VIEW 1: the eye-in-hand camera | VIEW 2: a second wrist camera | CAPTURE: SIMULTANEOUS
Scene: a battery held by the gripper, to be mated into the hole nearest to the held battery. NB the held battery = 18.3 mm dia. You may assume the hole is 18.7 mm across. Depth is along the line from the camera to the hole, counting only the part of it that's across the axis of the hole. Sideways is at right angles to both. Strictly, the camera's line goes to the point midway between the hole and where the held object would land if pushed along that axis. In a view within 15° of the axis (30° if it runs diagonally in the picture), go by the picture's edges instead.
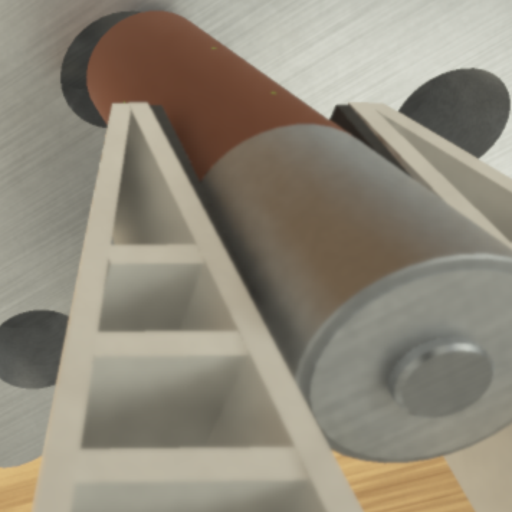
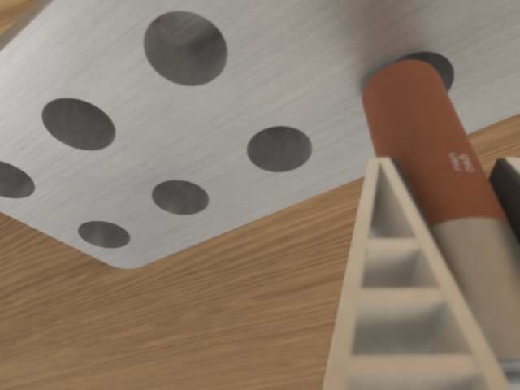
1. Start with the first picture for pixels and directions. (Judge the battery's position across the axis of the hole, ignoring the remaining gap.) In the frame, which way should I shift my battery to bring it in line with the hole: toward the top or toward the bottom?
bottom

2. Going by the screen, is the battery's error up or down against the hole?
The error is up on the screen.

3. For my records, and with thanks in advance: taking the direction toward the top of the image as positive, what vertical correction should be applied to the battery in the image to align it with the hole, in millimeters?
-0.7 mm

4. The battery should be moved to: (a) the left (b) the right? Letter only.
a
